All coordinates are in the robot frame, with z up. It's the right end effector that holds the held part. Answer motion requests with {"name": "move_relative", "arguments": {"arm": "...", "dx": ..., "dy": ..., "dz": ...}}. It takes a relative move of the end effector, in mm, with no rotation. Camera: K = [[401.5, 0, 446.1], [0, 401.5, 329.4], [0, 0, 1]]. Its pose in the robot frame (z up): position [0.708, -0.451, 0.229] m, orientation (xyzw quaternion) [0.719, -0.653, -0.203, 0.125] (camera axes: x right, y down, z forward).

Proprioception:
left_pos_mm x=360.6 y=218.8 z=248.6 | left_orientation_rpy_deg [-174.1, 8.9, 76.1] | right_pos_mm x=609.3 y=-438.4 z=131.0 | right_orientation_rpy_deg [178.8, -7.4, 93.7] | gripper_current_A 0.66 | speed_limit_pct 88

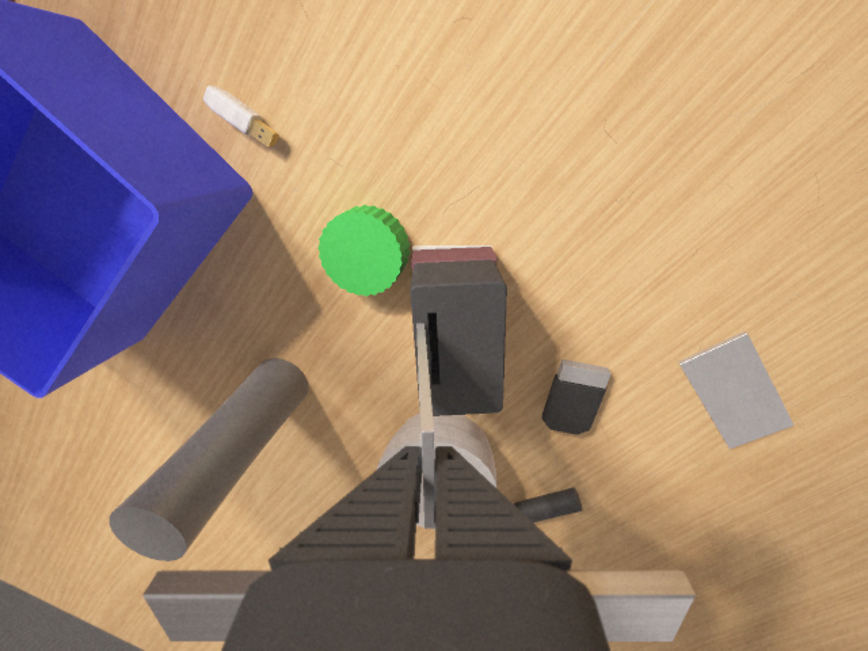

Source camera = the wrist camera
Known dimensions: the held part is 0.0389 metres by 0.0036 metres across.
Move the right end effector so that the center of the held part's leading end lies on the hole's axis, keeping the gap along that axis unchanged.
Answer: {"name": "move_relative", "arguments": {"arm": "right", "dx": 4.7, "dy": -5.7, "dz": -1.0}}
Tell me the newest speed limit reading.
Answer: 88%
